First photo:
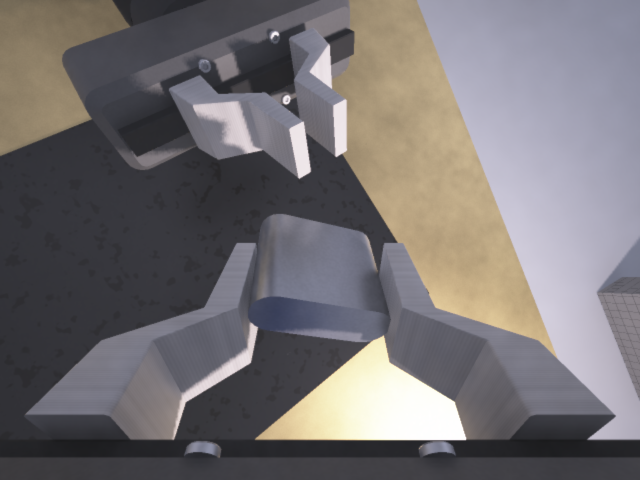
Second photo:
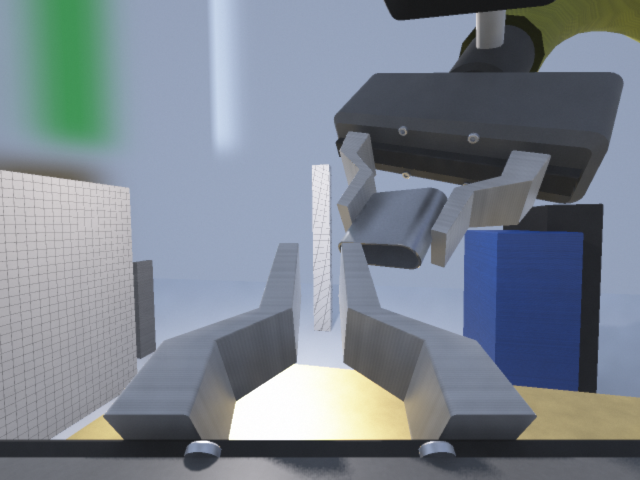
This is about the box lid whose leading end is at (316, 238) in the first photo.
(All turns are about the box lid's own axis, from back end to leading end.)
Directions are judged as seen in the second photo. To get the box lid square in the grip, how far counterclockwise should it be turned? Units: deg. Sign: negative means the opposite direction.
-18
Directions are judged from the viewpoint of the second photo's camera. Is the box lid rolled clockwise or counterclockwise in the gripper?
Counterclockwise
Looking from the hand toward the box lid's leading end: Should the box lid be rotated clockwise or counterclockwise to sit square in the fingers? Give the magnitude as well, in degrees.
18 degrees counterclockwise
